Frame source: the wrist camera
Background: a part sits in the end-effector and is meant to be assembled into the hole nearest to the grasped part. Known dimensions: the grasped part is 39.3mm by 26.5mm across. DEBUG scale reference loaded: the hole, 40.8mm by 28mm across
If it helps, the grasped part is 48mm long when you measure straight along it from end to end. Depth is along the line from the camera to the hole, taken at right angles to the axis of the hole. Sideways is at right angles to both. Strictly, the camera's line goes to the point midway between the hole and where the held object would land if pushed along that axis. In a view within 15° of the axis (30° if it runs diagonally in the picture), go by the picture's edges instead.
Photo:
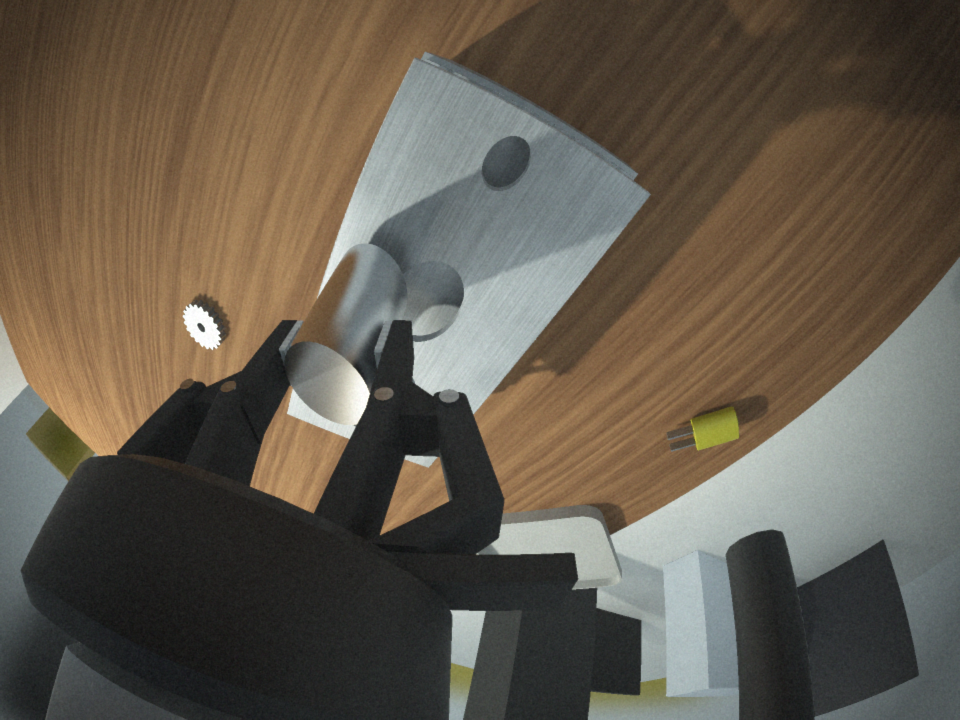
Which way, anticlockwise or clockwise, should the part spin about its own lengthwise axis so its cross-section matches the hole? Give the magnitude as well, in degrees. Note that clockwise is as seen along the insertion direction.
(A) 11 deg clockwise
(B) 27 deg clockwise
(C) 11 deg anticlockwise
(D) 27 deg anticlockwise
B
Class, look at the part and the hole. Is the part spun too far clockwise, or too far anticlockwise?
anticlockwise
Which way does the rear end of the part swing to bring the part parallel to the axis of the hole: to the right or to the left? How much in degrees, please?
1 deg right
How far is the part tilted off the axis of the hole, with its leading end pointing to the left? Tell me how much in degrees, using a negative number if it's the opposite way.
-1
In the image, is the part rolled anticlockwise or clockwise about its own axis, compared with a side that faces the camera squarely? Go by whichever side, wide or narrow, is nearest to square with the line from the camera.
anticlockwise
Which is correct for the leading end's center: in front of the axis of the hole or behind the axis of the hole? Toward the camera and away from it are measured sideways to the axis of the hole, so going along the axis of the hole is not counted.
in front
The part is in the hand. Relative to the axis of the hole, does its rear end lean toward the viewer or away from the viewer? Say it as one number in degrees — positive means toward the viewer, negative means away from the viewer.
-7
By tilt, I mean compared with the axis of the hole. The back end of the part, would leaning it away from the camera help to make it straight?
No
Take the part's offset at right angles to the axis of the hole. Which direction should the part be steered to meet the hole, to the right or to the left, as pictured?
It should be steered to the right.
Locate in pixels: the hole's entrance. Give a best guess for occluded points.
[424, 304]
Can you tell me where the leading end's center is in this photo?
[373, 287]
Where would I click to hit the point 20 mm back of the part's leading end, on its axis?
[356, 323]
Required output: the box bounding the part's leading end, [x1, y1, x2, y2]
[339, 243, 407, 326]
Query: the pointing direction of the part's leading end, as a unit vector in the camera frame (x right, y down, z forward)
[0.11, -0.74, 0.66]
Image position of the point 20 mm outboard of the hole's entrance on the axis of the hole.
[416, 335]
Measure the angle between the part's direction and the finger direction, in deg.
12
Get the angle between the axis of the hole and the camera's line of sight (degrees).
35
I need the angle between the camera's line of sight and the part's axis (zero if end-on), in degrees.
42
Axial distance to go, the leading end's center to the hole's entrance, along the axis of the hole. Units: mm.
5.6 mm
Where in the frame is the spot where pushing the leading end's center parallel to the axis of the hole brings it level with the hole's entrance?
[376, 280]
